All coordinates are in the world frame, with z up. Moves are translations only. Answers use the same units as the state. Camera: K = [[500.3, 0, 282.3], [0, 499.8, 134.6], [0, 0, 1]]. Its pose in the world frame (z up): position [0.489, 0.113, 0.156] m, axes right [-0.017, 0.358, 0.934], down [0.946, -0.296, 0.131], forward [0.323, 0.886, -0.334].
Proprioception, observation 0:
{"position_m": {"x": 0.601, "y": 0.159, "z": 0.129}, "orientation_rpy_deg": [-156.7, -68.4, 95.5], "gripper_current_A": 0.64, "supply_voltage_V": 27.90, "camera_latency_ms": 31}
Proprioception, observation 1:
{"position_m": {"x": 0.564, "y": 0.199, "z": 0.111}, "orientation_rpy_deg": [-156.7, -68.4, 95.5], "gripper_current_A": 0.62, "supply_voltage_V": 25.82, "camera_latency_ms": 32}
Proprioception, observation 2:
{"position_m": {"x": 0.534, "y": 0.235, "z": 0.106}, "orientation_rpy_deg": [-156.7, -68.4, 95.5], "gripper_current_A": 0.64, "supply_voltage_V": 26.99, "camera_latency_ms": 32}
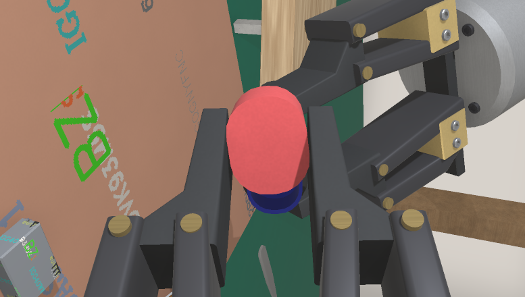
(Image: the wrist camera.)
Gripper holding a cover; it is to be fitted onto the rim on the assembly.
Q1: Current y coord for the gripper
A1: 0.235

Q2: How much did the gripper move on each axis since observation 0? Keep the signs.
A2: {"x": -0.067, "y": 0.076, "z": -0.023}

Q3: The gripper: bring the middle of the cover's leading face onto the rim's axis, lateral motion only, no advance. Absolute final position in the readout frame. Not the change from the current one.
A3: {"x": 0.549, "y": 0.235, "z": 0.108}
